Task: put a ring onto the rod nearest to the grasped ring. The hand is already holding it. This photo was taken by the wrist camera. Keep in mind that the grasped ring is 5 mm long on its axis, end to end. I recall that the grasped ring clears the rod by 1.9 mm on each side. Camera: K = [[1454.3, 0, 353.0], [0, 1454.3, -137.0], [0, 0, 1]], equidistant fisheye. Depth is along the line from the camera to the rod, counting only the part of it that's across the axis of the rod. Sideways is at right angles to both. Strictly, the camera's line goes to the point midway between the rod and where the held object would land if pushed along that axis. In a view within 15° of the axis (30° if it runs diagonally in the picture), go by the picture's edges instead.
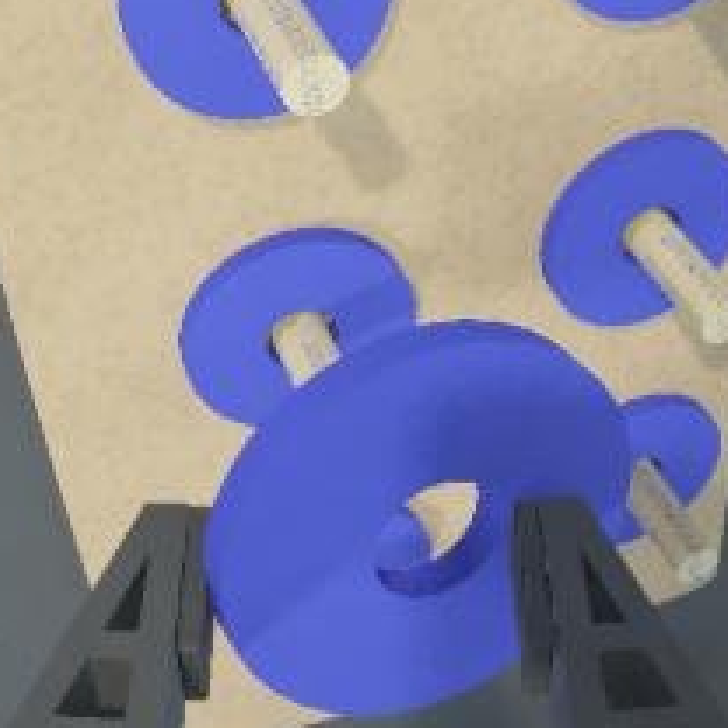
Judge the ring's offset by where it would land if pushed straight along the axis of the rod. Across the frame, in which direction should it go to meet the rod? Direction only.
right
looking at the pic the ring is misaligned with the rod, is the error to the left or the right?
to the left
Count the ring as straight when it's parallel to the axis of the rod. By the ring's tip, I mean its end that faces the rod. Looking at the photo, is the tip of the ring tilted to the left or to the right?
To the left.
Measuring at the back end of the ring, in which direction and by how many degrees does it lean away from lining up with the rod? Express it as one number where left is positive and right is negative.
-9.4°
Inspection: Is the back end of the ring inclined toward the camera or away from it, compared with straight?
The back end is inclined 7.2° toward the camera.
